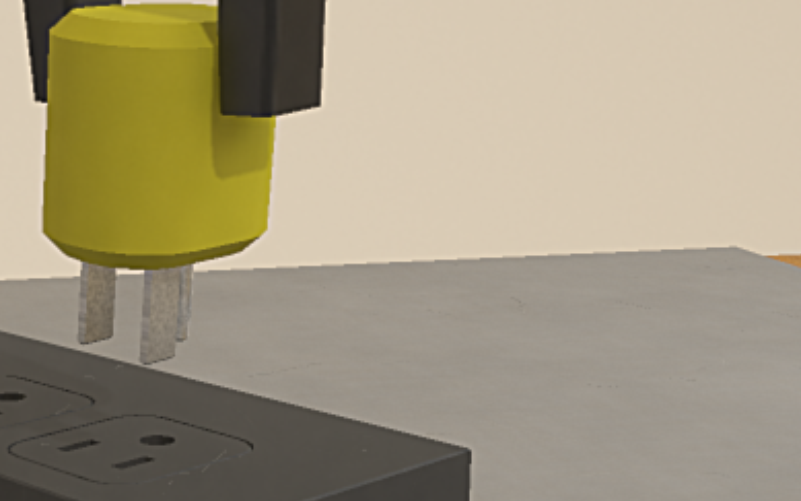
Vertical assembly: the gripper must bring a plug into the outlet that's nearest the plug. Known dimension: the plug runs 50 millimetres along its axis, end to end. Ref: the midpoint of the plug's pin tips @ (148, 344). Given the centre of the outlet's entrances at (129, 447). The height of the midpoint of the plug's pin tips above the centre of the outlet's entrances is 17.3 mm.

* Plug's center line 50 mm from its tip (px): (168, 13)
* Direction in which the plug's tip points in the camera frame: [-0.04, 0.95, 0.30]
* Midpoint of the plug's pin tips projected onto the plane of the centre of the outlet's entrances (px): (148, 453)
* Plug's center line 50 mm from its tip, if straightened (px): (146, 11)
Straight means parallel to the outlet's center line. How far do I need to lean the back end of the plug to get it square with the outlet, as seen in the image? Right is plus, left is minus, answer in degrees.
-3.7°
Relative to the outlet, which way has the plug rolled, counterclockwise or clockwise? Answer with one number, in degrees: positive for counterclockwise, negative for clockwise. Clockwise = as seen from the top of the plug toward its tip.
5.2
